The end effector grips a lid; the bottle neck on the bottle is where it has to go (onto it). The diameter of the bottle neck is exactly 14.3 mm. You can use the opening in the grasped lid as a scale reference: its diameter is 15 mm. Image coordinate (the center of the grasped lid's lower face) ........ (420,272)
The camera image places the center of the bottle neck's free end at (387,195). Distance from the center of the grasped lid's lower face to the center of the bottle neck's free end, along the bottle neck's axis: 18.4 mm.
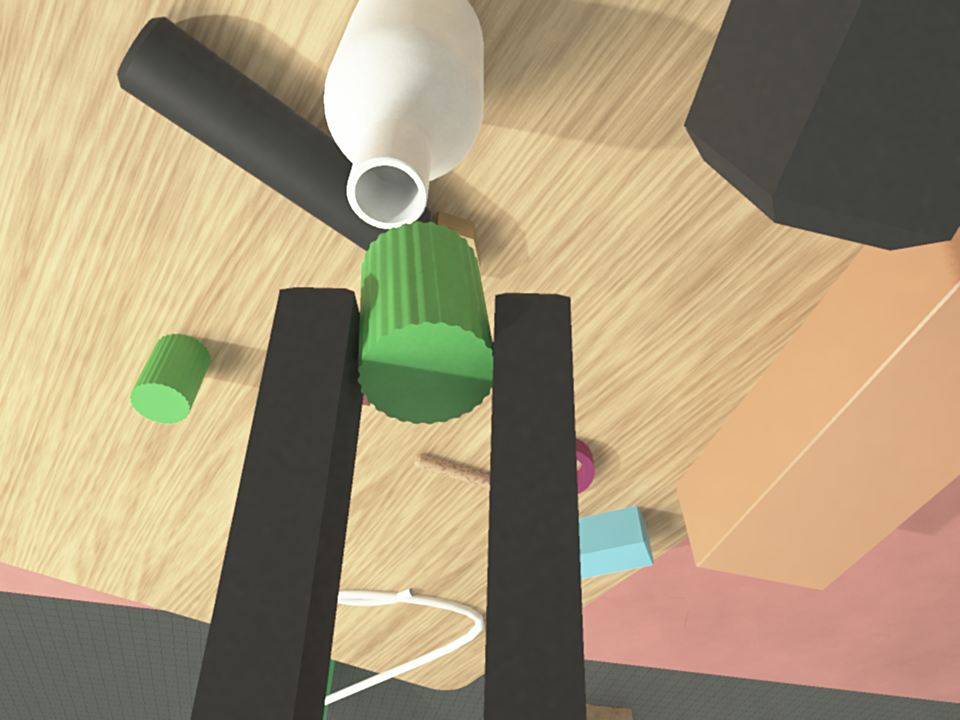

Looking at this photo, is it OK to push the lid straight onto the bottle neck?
No. Swing the lid's rear end 6.1° left, pivoting on its leading end. Move the lid 7.5 mm left and 2.5 mm towards the camera. Then push it straight on.

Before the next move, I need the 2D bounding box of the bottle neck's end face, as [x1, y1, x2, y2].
[347, 158, 426, 229]

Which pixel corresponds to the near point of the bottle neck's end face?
(391,158)

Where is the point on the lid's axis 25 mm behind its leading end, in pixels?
(428,376)

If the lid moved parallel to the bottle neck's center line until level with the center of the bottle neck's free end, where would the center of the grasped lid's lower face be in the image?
(426,214)

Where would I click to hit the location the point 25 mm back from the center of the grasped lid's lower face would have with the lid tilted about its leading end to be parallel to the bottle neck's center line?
(408,377)
